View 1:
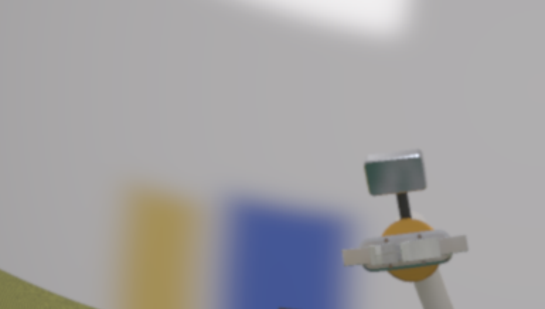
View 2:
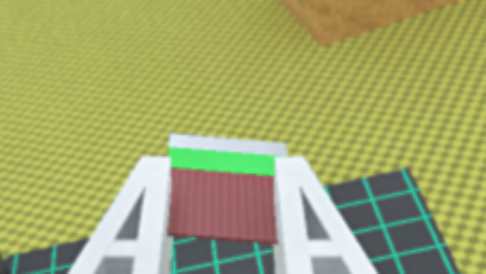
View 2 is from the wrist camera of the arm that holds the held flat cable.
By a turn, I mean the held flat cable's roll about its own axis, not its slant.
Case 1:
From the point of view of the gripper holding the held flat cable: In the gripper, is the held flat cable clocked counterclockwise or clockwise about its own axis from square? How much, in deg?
Clockwise, 6 degrees
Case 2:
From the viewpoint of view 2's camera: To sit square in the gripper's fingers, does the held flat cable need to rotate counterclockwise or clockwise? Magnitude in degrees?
Counterclockwise, 6 degrees
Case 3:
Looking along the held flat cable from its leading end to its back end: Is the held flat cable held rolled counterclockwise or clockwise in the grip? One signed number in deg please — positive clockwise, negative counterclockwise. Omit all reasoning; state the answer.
-6
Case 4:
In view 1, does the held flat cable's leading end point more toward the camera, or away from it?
Toward
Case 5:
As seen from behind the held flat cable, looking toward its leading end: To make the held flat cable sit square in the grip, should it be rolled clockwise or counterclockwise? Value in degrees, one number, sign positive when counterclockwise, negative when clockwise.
6
